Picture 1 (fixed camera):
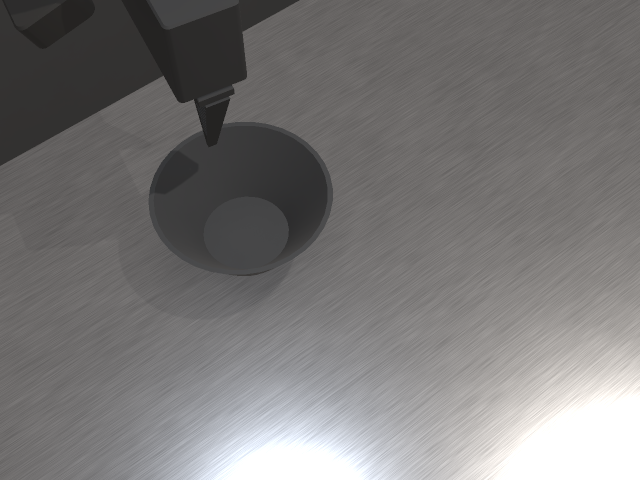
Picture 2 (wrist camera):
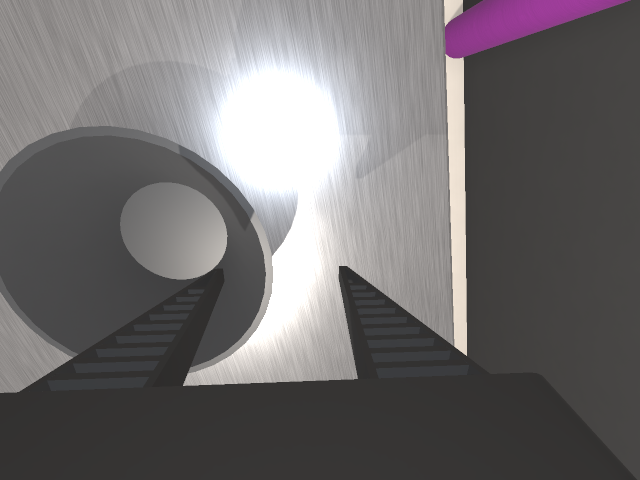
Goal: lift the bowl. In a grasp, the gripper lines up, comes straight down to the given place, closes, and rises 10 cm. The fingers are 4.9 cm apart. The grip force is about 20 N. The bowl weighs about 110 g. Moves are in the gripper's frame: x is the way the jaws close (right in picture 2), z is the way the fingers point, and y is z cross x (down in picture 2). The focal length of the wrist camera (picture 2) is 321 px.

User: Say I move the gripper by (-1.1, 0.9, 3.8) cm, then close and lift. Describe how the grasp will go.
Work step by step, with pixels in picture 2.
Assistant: Open fingertips: (221, 256) and (311, 254)
Their height above the table: 2.4 cm
Way in: clear.
The fingers overlap it by 2.8 cm from their tips.
Width at the pads: 2.0 cm
Once gripped, the pads press on it about 15° from head-on.
Weight: about 110 g
Center of mass: (161, 246), 5.2 cm horizontally from the middle of where it's gripped
That's more twist than the pads can resist.
Answer: It swings in the fingers, since they grip too far from its center of mass.
